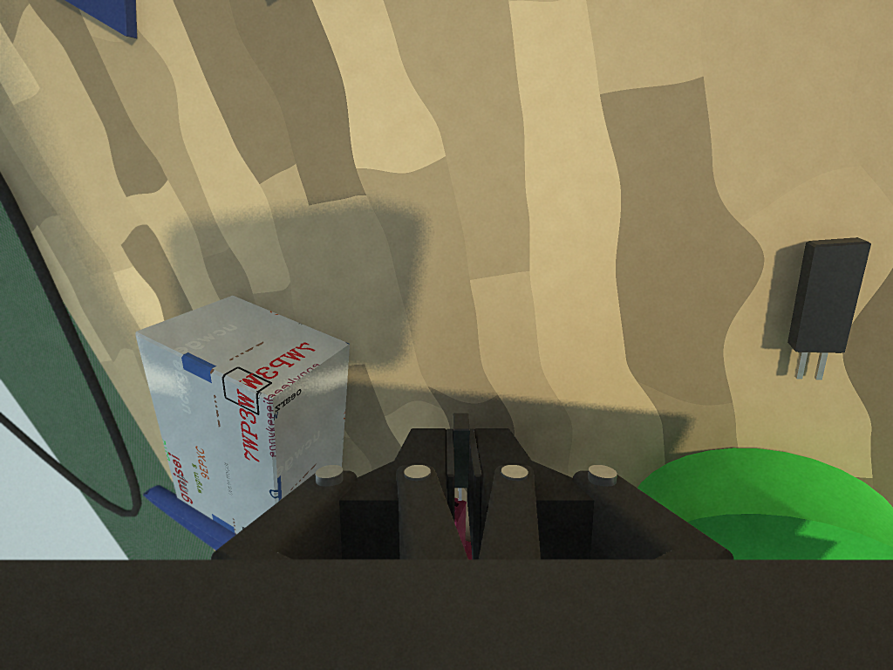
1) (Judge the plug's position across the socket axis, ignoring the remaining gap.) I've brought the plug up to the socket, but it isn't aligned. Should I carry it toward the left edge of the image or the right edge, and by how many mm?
The left edge, 1 mm
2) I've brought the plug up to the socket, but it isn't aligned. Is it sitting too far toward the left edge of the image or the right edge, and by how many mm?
The right edge, 1 mm
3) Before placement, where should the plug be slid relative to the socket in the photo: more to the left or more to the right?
It should be slid more to the left.
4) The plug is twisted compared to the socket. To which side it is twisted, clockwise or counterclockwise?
Counterclockwise
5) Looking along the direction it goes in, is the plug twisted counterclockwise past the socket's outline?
Yes.
